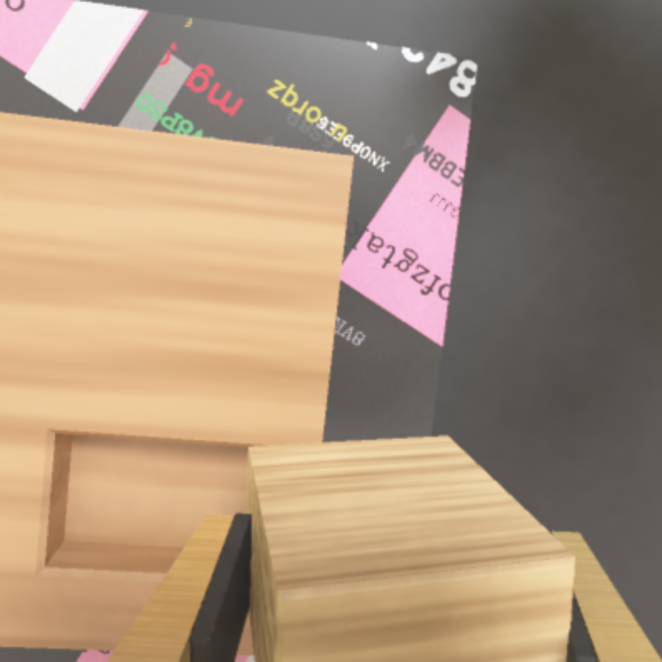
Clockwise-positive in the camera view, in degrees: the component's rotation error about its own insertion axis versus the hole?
-4°
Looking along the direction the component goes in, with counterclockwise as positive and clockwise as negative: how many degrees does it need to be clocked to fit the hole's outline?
-4°
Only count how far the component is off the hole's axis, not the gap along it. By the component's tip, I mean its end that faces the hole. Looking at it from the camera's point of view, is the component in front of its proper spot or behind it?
front
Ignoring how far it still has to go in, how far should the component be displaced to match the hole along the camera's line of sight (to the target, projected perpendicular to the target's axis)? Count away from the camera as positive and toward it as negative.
+14.2 mm
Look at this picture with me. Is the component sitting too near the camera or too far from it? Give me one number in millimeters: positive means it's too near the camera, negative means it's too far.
+14.2 mm
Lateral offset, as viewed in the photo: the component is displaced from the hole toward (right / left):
Right
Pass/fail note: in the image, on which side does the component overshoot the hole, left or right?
Right
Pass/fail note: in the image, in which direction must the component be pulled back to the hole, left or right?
Left
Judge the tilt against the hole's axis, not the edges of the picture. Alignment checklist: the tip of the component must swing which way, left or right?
right
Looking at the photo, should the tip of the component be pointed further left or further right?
It should be pointed further right.
